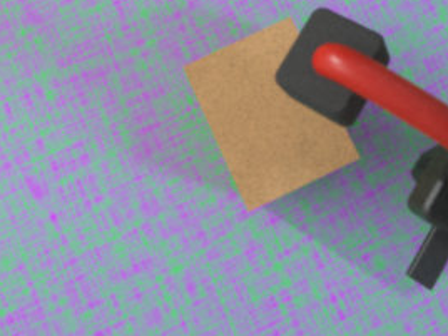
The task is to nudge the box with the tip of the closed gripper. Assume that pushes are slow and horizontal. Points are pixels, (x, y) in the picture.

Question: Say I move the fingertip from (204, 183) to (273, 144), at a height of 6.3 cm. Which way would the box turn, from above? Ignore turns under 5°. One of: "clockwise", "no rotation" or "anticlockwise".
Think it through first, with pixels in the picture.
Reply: In the picture, it goes mostly right.
The center of mass is at (269, 114).
The push's line passes below the center of mass.
Pushing right, below the center of mass, turns it counterclockwise.
Answer: anticlockwise
